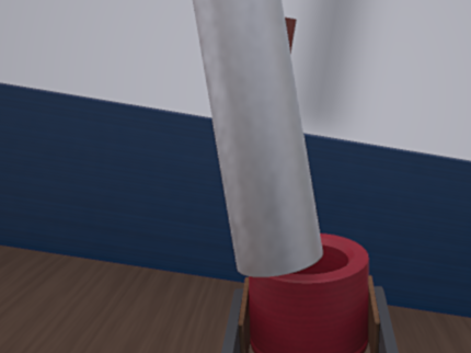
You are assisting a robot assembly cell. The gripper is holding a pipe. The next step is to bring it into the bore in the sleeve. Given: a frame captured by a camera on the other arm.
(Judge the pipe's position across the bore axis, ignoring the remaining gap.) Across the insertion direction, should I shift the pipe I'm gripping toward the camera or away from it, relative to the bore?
I should shift it away from the camera.
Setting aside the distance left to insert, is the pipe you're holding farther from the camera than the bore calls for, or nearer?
Nearer
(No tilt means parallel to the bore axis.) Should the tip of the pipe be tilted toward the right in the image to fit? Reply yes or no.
no
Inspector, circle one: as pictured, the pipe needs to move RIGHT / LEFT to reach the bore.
Right
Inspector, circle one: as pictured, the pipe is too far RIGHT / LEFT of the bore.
Left
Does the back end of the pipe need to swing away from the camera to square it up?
No
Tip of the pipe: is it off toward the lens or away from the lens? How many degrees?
Toward the lens, 4°
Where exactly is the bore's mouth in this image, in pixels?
(308, 254)
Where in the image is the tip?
(280, 259)
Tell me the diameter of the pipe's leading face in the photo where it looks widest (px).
86
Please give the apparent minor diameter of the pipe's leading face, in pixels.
29
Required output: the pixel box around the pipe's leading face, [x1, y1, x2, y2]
[237, 243, 322, 276]
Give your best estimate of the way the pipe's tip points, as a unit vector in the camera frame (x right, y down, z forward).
[0.16, 0.99, 0.03]
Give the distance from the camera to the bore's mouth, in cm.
14.2 cm
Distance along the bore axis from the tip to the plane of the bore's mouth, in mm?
4.5 mm
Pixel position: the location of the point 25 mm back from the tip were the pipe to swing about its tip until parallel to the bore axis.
(278, 154)
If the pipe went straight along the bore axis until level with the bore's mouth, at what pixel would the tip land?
(280, 277)
